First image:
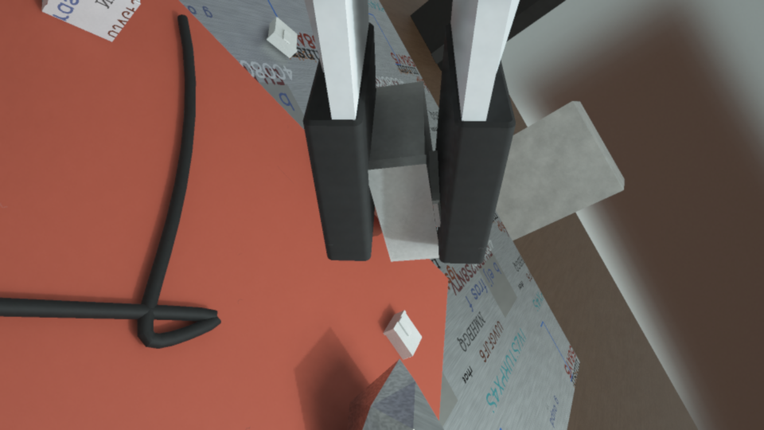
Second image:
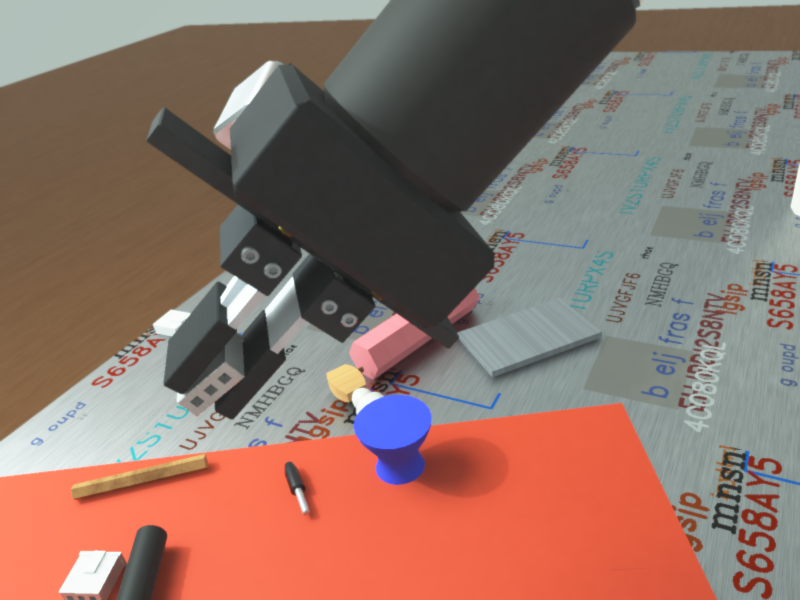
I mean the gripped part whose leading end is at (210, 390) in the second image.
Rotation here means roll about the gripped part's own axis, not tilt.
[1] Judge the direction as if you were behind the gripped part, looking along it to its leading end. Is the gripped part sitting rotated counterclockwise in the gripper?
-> Yes
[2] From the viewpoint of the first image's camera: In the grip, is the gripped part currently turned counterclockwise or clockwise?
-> Counterclockwise
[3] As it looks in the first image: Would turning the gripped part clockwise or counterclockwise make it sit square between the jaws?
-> Clockwise
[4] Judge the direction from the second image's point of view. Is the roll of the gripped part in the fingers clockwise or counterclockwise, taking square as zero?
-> Clockwise
